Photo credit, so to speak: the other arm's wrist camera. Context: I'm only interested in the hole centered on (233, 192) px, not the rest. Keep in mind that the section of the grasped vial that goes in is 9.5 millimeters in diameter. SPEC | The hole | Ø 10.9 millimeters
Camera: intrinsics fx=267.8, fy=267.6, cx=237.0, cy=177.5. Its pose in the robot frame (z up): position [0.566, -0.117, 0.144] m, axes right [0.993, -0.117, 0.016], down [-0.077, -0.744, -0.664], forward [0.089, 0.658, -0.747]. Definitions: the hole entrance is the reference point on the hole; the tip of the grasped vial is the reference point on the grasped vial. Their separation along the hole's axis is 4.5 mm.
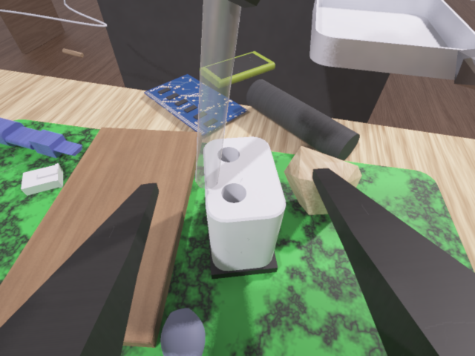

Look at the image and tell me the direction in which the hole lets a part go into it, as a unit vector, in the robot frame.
[0.00, 0.00, -1.00]

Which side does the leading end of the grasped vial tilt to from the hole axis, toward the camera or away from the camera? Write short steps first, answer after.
If it were straight, the grasped vial would be seen about 41° from end-on
It's seen about 44° from end-on
Its top leans 44 - 41 = 3° away from the camera, so its leading end points toward the camera
So: Toward

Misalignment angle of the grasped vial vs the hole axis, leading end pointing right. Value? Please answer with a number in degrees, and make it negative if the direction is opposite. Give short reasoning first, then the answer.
Leading end at (206, 181)
50 mm back along its center line: (217, 62)
If it were straight, that would be at (194, 65)
The difference has a component of 22.9 px right
At about 3.52 px/mm, that's 22.9 / 3.52 = 6.5 mm
Its top leans asin(6.5 / 50) = 7° that way, so its leading end points left
So: -7

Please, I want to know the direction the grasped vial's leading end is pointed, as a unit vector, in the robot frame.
[-0.13, -0.04, -0.99]

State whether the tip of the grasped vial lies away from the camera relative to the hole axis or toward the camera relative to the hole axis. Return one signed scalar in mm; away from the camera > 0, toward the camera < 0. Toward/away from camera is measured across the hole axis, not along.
+3.3

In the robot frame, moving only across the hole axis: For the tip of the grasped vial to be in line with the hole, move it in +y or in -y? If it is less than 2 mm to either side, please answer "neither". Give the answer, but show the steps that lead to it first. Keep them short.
Move right ≈ 11.3 mm, along [1.00, -0.04, 0.00]
Move away from the camera ≈ -3.3 mm, along [0.04, 1.00, 0.00]
y: 11.3 × -0.04 + -3.3 × 1.0 = -3.8 mm
So: -y

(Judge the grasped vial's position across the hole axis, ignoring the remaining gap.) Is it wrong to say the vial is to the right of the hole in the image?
Yes

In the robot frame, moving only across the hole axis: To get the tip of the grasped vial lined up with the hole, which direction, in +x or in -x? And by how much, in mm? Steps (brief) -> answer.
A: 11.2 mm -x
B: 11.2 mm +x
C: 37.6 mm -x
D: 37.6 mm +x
Move right ≈ 11.3 mm, along [1.00, -0.04, 0.00]
Move away from the camera ≈ -3.3 mm, along [0.04, 1.00, 0.00]
x: 11.3 × 1.0 + -3.3 × 0.04 = 11.2 mm
So: B

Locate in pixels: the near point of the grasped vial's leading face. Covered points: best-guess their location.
(206, 188)

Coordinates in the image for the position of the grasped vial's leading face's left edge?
(196, 181)

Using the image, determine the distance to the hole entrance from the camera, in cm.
11.5 cm

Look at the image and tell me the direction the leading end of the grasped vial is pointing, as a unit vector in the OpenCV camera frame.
[-0.14, 0.70, 0.70]

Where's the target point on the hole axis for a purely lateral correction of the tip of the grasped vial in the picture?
(233, 186)

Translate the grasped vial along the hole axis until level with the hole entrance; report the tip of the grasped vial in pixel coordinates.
(207, 188)
